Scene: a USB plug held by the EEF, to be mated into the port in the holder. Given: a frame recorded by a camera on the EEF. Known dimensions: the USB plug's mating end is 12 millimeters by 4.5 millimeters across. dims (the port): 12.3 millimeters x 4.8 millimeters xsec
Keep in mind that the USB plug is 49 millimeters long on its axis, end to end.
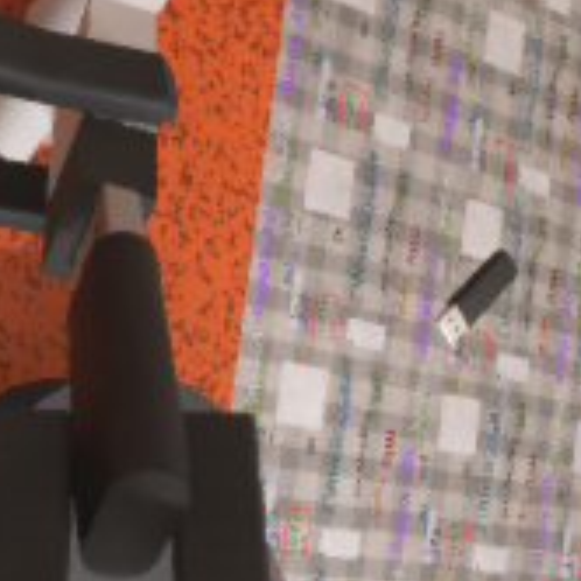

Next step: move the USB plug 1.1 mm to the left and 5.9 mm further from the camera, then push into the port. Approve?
No. Tilt the USB plug's tail end 4° to the left and 12° further from the camera, pivoting on its leading end. Then make that move, and slide it straight in.
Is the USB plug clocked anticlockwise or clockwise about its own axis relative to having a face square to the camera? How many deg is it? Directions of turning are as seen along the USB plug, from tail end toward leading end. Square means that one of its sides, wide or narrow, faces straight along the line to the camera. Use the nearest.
clockwise, 23°
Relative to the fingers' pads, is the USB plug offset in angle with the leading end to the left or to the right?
left
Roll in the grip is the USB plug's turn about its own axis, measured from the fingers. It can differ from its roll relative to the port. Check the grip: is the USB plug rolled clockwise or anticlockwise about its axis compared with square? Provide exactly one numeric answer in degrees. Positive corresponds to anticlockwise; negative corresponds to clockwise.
-18
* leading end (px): (105, 228)
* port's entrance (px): (97, 238)
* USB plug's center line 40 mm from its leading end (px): (127, 456)
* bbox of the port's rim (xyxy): [65, 200, 130, 274]
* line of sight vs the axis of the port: 44°
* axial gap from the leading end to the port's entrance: 4.2 mm
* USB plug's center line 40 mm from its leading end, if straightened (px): (96, 510)
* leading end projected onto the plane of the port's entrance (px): (106, 204)
